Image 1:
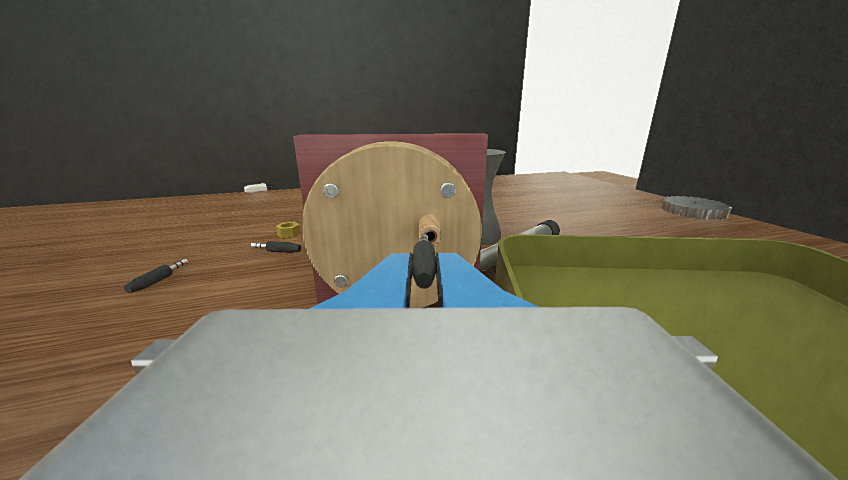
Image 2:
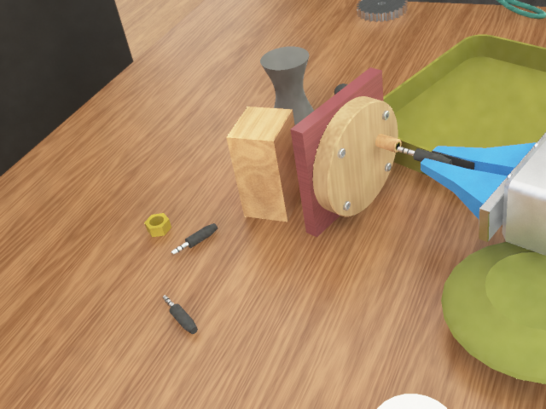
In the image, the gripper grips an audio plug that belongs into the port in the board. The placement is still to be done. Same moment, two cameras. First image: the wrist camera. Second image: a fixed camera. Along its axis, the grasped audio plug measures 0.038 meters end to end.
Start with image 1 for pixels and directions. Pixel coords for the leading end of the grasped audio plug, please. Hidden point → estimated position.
(423, 237)
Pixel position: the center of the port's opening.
(430, 236)
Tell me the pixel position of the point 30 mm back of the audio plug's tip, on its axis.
(423, 269)
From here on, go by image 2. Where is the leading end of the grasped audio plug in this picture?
(398, 148)
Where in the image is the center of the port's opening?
(397, 146)
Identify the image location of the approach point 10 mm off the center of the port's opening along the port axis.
(410, 150)
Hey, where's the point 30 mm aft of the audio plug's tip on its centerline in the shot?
(438, 160)
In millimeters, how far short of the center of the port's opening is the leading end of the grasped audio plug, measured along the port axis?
1.9 mm
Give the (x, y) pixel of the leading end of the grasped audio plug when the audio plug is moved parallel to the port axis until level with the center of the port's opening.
(395, 148)
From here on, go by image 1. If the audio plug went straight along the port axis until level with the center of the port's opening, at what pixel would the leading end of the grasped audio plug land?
(423, 236)
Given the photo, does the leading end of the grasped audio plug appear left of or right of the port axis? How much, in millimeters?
left, 2.6 mm
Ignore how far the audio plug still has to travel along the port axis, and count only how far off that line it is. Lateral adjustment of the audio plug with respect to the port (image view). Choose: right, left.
Right
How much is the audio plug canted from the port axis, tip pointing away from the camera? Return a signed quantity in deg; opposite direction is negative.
2
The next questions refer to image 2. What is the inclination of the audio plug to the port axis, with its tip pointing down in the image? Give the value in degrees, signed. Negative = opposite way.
2
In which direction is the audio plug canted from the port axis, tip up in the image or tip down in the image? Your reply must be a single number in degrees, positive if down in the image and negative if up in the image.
2
